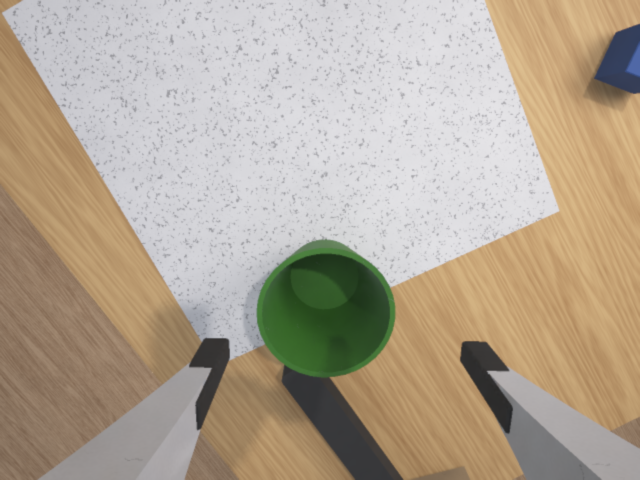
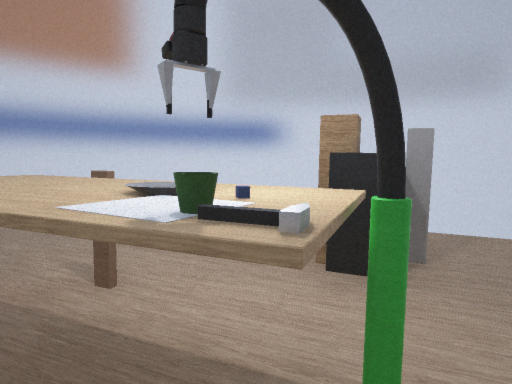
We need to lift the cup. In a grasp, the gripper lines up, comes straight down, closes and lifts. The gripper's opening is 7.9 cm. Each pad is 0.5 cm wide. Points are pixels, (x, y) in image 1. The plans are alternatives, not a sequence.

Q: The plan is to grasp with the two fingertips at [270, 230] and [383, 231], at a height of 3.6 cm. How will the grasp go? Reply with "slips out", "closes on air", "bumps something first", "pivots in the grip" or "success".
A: slips out

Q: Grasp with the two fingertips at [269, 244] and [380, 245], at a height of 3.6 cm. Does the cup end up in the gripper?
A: No.

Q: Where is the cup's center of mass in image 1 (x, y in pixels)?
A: [325, 291]
